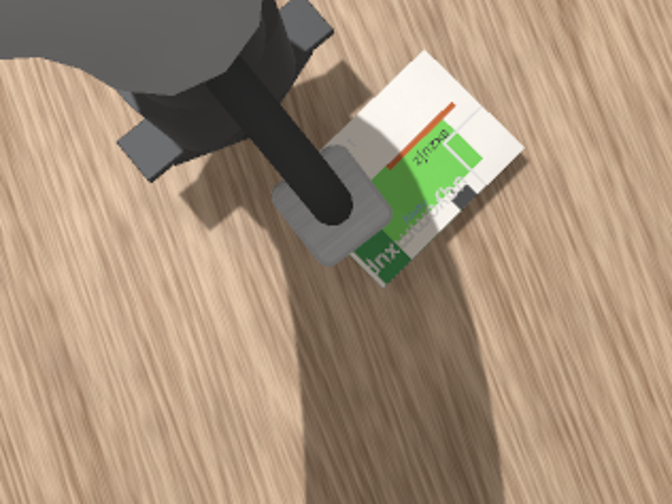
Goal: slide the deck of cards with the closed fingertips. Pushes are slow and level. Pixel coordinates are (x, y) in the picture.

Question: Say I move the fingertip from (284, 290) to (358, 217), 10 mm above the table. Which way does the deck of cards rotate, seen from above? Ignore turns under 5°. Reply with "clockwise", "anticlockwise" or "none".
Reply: none
